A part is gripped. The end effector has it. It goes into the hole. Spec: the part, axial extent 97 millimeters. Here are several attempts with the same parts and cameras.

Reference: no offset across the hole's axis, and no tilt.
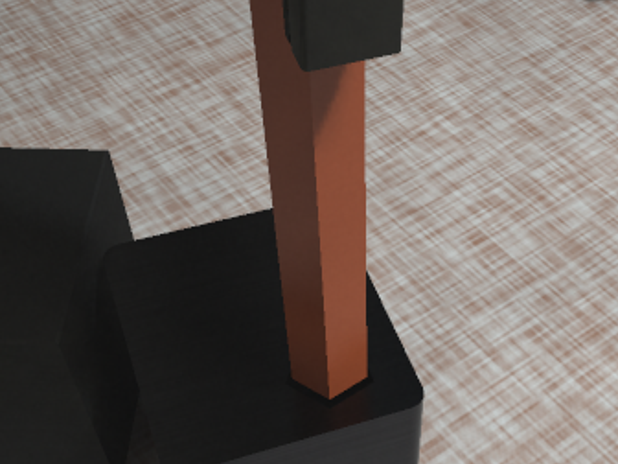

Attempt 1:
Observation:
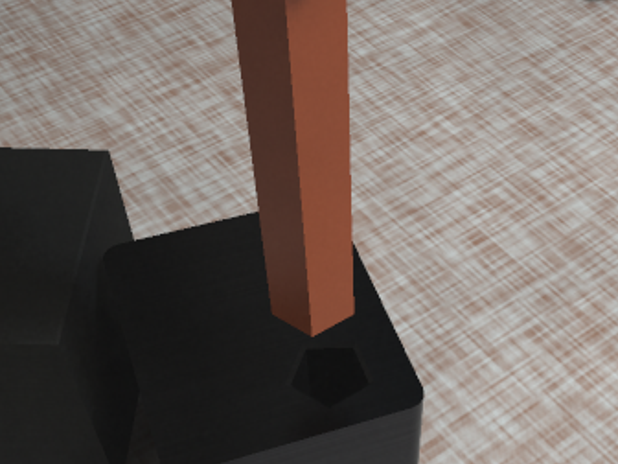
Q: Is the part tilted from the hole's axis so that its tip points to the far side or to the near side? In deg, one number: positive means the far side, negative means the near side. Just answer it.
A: 0
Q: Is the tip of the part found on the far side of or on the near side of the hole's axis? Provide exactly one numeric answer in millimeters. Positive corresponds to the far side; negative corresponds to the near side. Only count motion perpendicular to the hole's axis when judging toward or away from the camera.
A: -0.5
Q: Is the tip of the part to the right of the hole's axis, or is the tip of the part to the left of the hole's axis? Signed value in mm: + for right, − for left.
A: -2.2
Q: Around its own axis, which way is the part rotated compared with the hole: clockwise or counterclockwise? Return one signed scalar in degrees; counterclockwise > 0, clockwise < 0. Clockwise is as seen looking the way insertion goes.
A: -1
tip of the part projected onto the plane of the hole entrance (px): (318, 373)

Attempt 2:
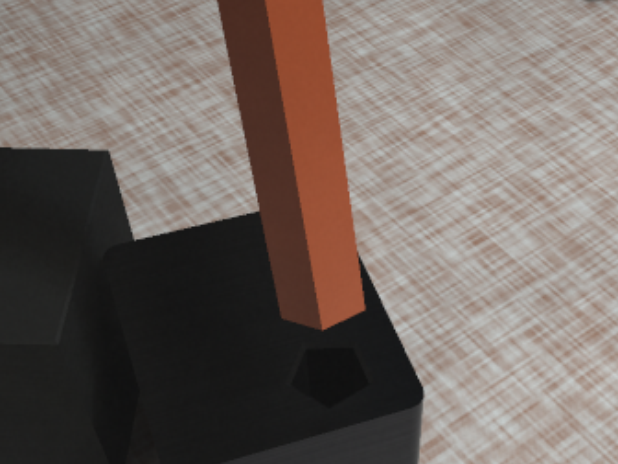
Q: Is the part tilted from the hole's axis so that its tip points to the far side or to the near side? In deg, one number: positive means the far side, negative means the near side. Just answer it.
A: -18
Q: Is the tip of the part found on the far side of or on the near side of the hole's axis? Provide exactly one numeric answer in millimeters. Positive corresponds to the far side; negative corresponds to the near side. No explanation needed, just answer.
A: -4.6
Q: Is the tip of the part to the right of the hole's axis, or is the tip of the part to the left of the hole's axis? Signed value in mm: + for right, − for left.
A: -0.4
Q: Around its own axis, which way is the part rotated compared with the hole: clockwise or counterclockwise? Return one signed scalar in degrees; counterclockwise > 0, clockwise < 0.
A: 0
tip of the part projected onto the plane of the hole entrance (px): (328, 389)

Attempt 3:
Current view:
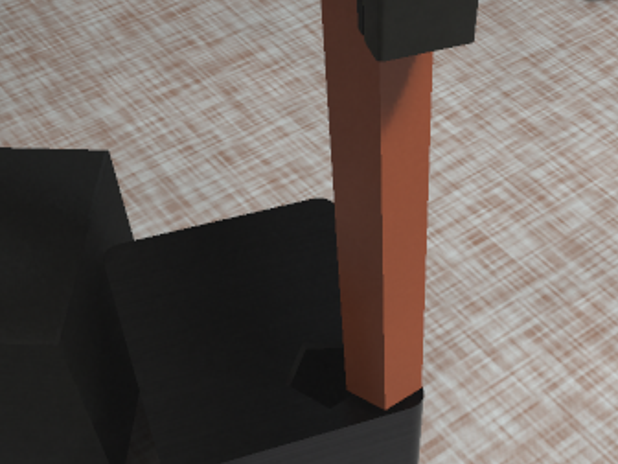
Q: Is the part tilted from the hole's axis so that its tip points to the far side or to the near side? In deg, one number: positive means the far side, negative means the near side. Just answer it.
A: -3
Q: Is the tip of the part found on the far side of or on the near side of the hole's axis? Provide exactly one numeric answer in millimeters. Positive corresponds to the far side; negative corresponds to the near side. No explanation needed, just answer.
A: -3.5
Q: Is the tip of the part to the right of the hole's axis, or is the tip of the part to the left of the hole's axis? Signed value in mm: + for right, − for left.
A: 10.8
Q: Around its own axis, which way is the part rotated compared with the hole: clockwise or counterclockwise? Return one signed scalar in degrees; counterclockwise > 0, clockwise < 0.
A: 0
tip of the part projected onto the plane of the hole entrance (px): (383, 383)

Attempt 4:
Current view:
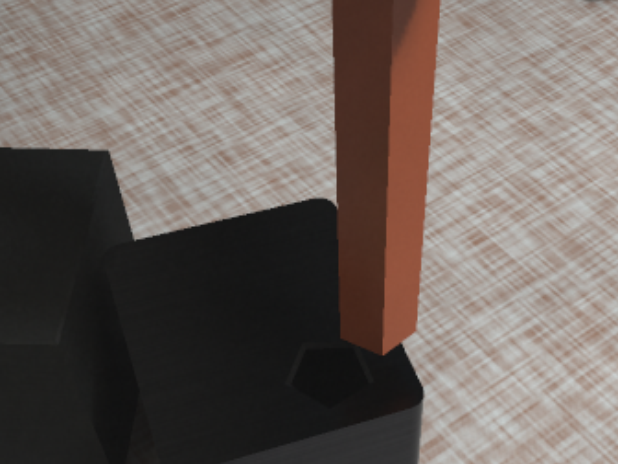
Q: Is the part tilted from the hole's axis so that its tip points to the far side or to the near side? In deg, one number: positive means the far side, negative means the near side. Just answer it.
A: -1
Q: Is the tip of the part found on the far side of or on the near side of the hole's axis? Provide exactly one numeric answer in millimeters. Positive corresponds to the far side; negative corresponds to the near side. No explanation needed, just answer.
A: 3.4
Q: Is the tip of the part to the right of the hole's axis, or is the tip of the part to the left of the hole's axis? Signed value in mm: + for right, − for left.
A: 9.6
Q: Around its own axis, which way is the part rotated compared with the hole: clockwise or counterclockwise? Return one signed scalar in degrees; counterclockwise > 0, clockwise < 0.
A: 6
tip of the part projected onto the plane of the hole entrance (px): (376, 357)

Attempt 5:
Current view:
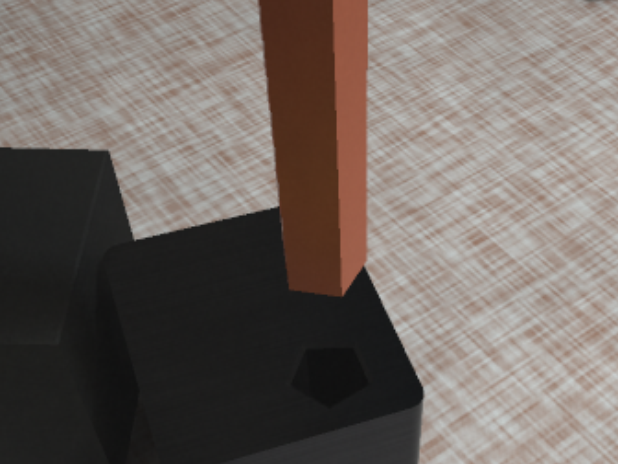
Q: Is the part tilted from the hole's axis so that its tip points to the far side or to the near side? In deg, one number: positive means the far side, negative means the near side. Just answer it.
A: 3
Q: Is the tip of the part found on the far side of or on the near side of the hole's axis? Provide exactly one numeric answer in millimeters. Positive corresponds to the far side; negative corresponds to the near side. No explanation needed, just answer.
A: -0.2
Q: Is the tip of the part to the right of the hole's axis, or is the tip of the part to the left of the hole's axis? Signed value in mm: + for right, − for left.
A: -0.2
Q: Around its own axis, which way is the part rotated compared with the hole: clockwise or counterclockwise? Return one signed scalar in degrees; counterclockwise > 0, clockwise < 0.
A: 25
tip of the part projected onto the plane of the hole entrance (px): (328, 371)

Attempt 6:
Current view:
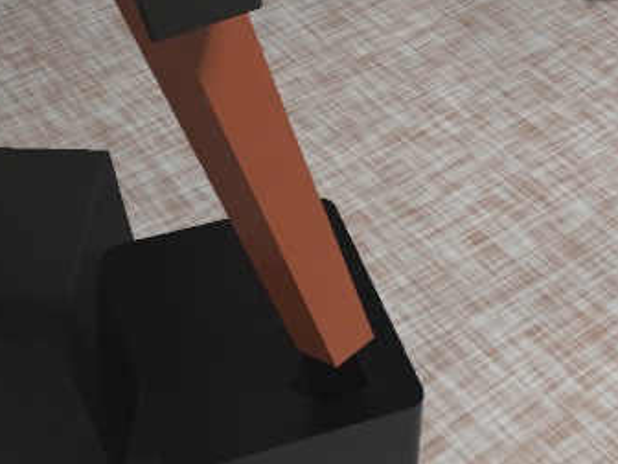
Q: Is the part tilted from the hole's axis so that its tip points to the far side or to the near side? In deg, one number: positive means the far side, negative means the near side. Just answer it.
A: 5
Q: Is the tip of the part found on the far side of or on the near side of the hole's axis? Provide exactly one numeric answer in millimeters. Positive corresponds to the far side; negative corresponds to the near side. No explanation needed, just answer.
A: -1.2
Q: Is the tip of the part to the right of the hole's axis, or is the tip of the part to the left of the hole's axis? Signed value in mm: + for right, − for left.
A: 1.6
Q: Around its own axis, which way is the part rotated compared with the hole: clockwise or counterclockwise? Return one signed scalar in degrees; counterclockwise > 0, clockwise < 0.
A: 0
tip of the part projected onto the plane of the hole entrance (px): (337, 375)

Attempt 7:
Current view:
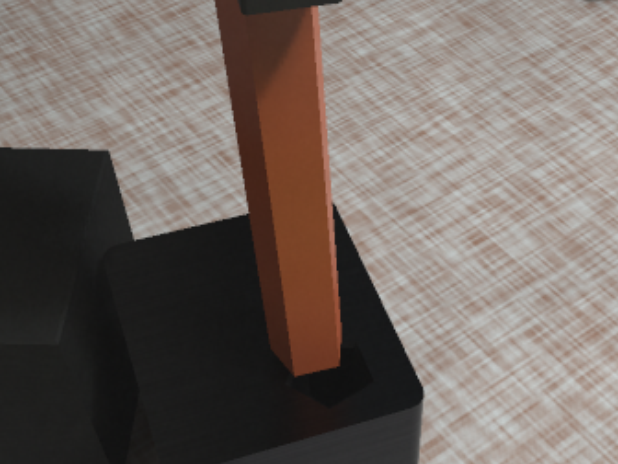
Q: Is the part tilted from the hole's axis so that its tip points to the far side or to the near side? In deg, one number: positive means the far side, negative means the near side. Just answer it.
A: -3
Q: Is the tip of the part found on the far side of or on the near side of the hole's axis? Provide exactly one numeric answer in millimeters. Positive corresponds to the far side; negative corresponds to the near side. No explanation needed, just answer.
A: 4.6
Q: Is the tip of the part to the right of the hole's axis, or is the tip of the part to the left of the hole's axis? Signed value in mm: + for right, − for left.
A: -3.8
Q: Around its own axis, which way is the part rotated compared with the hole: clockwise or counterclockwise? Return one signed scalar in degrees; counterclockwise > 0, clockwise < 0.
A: -21
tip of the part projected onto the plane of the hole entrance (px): (309, 354)
